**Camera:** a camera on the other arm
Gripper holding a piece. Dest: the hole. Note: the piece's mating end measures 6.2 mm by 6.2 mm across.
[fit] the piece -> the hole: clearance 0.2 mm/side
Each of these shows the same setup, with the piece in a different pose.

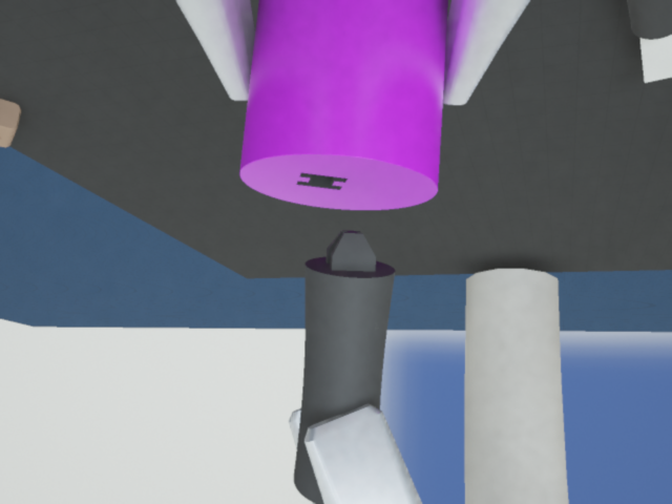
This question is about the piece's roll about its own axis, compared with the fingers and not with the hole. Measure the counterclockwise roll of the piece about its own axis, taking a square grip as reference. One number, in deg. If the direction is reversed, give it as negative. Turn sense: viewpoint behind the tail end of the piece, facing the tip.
1

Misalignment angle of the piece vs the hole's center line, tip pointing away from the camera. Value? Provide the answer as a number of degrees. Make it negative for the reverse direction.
-19

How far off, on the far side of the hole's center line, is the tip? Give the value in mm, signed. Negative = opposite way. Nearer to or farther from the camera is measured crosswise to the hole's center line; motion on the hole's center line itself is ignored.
-3.6

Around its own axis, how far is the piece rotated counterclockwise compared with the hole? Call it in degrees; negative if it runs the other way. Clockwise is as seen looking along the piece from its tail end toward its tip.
0

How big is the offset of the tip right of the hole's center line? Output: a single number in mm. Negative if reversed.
5.2
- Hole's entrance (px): [321, 181]
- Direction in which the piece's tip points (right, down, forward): [0.06, -0.98, -0.17]

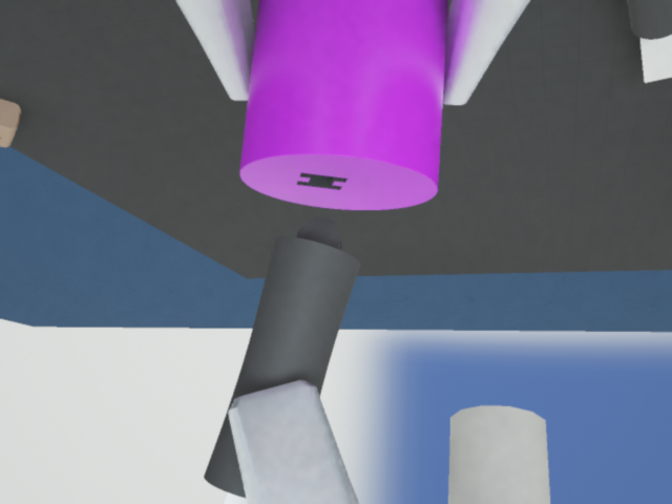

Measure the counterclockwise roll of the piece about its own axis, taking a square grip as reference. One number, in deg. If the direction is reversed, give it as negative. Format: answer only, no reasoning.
10

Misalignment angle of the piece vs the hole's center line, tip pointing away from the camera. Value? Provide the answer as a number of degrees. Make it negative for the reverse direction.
2

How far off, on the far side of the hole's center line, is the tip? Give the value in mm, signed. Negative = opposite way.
-1.5

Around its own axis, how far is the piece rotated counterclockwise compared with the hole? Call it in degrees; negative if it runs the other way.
12

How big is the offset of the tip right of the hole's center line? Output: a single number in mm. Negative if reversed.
1.3
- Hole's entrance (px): [321, 181]
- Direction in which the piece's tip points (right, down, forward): [0.26, -0.95, 0.19]

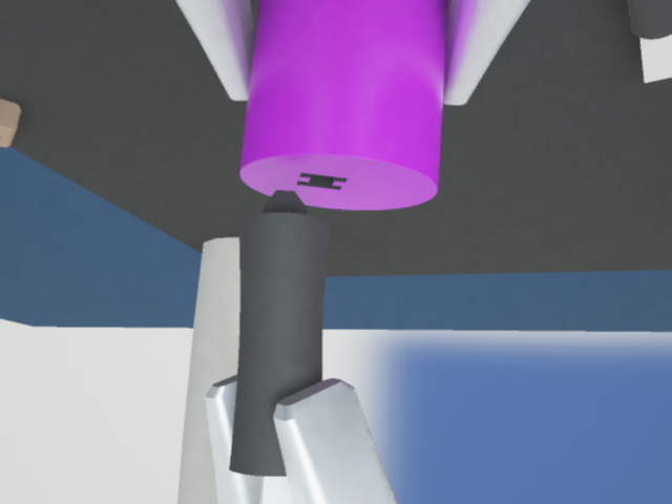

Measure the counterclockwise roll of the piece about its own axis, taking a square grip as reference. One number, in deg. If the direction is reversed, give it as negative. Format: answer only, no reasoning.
31

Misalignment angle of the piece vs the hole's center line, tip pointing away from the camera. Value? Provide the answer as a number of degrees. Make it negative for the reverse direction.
2

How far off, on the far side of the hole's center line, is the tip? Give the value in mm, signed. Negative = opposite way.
-2.0

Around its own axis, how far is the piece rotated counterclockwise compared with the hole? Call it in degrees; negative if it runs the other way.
2

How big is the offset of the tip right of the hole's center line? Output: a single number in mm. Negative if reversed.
-5.3
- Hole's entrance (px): [321, 181]
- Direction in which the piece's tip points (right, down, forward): [0.01, -0.98, 0.20]

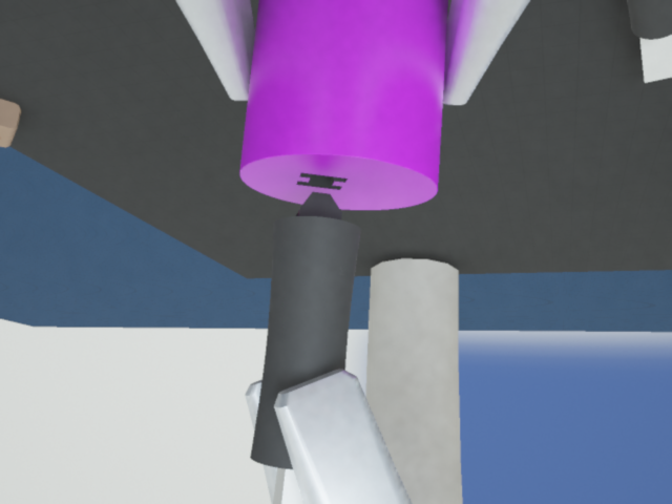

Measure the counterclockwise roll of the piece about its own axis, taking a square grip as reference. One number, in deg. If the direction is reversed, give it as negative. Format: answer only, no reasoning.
10

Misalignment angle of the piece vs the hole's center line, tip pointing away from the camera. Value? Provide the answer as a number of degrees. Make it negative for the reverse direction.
0

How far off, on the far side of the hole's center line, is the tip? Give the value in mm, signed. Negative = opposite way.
0.1

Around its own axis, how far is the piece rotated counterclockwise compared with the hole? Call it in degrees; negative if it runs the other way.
0

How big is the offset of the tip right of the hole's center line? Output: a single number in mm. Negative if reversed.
0.0
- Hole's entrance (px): [321, 181]
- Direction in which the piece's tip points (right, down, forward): [0.08, -0.98, 0.16]
